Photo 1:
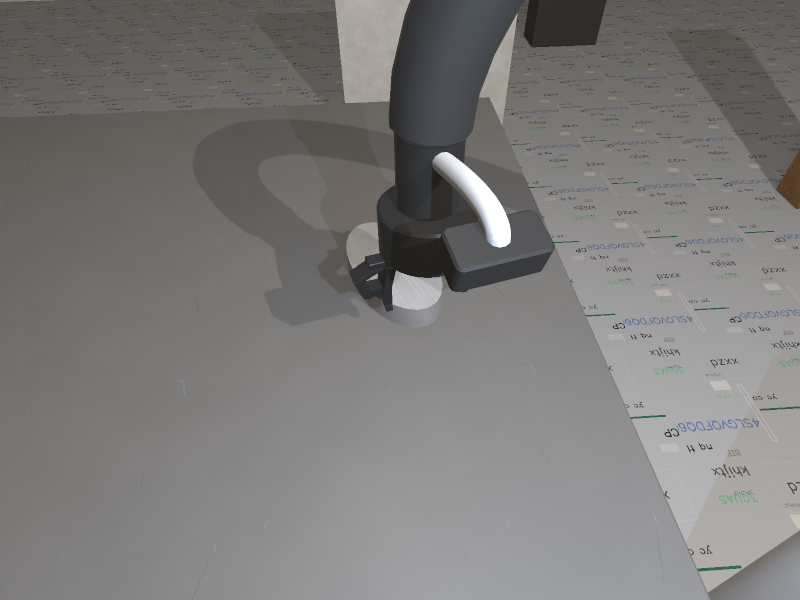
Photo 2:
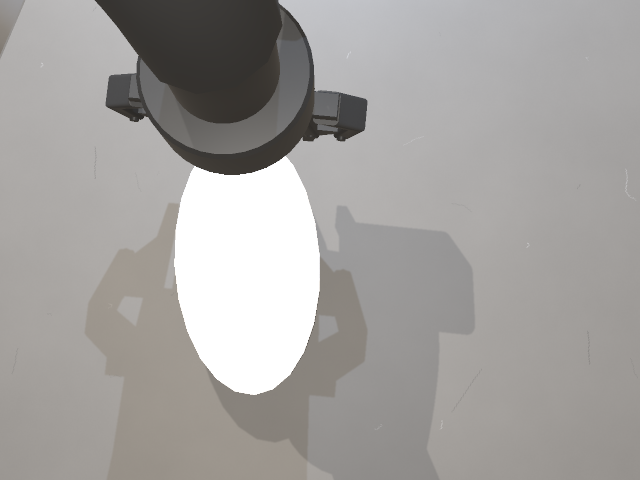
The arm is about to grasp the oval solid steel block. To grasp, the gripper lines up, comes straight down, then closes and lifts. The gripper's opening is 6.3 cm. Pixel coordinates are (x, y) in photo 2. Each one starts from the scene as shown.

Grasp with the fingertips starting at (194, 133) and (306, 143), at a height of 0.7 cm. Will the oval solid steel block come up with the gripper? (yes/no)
no

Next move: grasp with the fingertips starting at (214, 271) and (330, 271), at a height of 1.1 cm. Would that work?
No

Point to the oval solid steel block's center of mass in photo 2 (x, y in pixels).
(248, 262)
